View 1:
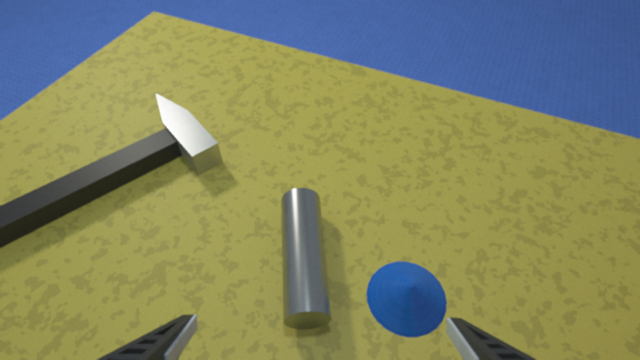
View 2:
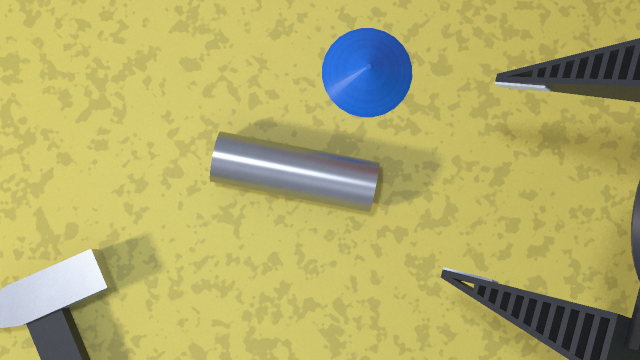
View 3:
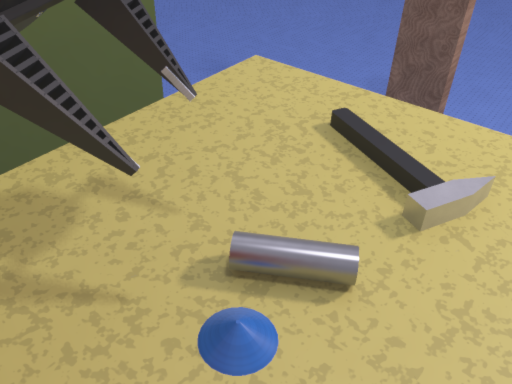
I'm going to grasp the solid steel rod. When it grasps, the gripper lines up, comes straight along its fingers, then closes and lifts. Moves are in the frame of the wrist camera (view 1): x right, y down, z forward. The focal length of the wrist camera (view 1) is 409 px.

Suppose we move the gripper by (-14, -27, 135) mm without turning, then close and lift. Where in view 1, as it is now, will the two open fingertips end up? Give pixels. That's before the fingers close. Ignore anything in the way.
(235, 214) and (364, 215)

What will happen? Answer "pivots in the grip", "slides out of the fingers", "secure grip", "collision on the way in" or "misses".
slides out of the fingers

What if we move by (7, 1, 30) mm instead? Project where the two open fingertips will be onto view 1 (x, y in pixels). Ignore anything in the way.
(234, 300) and (440, 303)

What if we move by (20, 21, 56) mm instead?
(271, 326) and (451, 328)

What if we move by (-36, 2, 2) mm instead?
(101, 325) and (346, 328)
